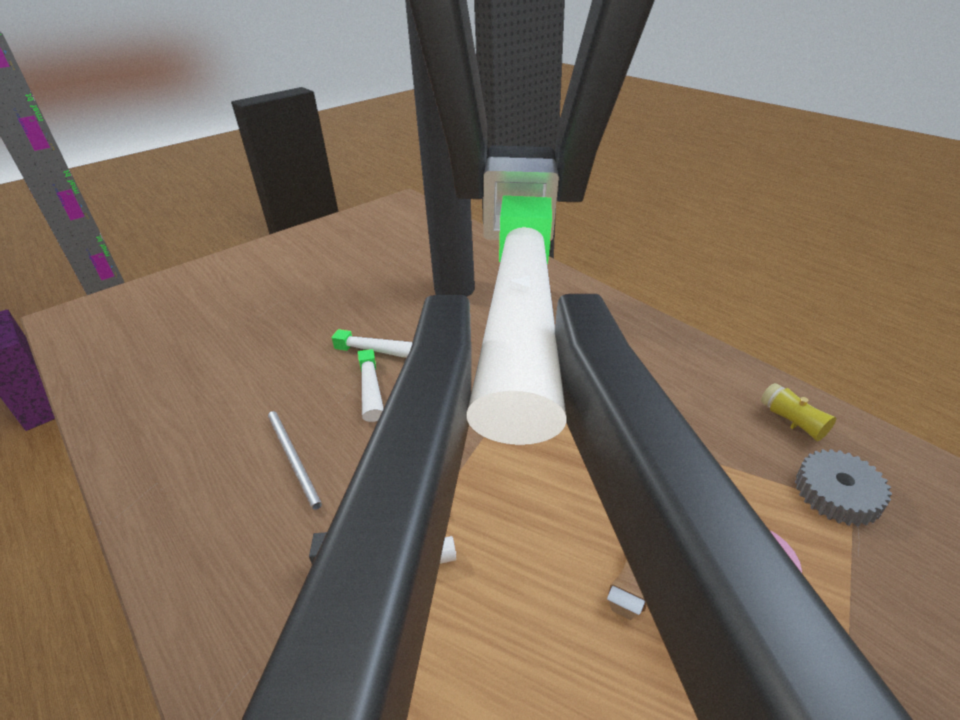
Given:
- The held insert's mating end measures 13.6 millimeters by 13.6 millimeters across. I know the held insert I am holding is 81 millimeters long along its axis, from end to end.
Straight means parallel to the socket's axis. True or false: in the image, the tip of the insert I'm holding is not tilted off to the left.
True
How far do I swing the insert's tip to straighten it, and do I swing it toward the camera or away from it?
2°, away from the camera
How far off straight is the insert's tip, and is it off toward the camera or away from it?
2°, toward the camera
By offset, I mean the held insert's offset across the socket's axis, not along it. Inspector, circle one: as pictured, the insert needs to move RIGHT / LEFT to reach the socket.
Left
